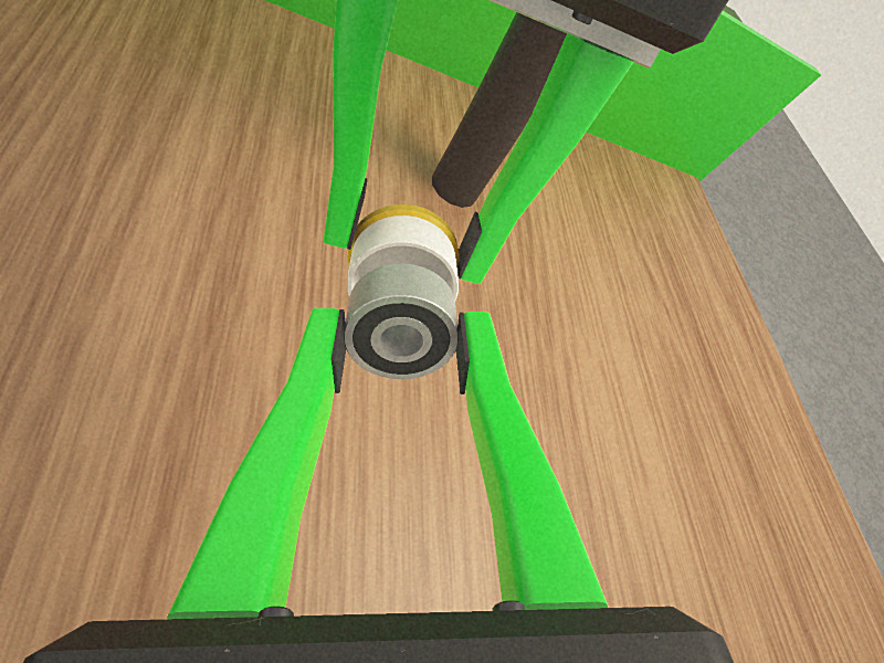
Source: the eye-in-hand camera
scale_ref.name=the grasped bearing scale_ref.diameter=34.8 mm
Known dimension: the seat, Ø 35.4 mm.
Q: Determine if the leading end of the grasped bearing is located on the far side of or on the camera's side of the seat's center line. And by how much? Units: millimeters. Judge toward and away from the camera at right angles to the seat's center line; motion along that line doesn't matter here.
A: camera's side, 1.4 mm

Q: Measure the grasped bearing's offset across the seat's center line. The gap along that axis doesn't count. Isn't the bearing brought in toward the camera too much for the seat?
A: Yes

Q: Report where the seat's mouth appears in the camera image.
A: [403, 289]

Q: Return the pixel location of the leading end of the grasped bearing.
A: [402, 308]

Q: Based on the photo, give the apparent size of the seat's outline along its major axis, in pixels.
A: 102 px

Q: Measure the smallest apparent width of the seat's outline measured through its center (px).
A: 81 px

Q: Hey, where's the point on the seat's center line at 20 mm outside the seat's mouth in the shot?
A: [402, 327]

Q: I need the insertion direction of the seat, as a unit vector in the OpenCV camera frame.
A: [-0.05, -0.67, 0.74]

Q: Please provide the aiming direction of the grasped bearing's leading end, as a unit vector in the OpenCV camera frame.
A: [-0.05, -0.67, 0.74]

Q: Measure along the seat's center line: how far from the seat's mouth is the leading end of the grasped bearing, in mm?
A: 11.9 mm

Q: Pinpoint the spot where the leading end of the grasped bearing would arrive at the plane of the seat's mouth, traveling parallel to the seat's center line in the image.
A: [402, 286]
